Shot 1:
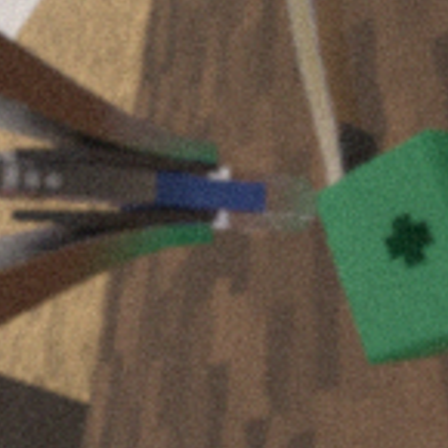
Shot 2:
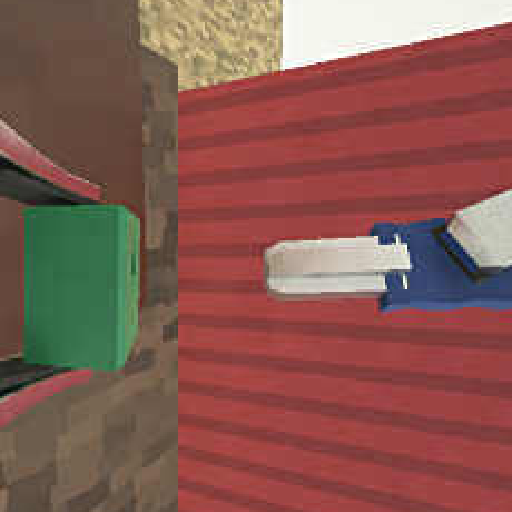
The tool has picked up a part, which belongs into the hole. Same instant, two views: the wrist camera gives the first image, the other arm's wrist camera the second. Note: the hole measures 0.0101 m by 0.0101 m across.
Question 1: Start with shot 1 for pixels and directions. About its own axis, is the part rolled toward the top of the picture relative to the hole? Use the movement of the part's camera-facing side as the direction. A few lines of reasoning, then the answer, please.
Across its leading end, its midline runs from (301, 226) to (302, 185)
Matched to the hole, that would run from (307, 224) to (296, 187)
So it's rolled about 23° toward the bottom of the picture
Final answer: no

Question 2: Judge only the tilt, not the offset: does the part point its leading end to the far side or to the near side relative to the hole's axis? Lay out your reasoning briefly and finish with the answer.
If it were straight, the part would be seen about 43° from end-on
It's seen about 40° from end-on
Its rear end leans 43 - 40 = 3° to the near side, so its leading end points to the far side
Final answer: far side

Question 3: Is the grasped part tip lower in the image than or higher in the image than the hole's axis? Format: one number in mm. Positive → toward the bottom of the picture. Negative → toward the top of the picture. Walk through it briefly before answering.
Leading end at (302, 205), hole at (407, 240)
Gap along the axis ≈ 24.4 mm
Pushed straight in, it lands at (390, 208)
Its miss has a component of 31.2 px toward the top of the picture
Scale that way ≈ 5.13 px/mm
Offset = 31.2 / 5.13 = 6.1 mm
Final answer: -6.1

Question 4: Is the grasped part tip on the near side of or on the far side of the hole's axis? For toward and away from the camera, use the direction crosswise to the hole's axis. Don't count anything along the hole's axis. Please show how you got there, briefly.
Shot 1: leading end at (302, 205), hole at (407, 240)
Shot 2: leading end at (266, 272), hole at (133, 263)
Let g be the gap along the axis, d the offset away from shot 1's camera, and s the offset downward in shot 1
s ≈ -6.1 mm
In shot 1 it looks 17.3 mm out along the axis: 0.59 g + 0.81 d + 0.03 s = 17.3
In shot 2 it looks 23.8 mm out along the axis: 1.0 g - 0.03 d + 0.07 s = 23.8
Solving: g = 24.3 mm, d = 3.9 mm
Final answer: far side

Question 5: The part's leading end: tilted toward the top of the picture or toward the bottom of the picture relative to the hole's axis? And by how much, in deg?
down, 2°

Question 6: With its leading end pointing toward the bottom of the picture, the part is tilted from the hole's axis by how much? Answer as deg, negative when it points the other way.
2
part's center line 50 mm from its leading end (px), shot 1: (68, 184)
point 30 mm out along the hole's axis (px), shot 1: (295, 239)
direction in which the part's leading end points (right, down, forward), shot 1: [0.84, 0.06, 0.54]
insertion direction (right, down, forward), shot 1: [0.87, 0.03, 0.49]
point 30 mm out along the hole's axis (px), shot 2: (292, 265)
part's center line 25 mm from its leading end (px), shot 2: (429, 265)
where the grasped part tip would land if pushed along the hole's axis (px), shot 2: (130, 270)

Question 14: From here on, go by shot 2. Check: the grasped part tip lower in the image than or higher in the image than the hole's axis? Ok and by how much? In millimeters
lower, 1.4 mm

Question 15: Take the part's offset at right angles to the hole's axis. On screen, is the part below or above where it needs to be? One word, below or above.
below
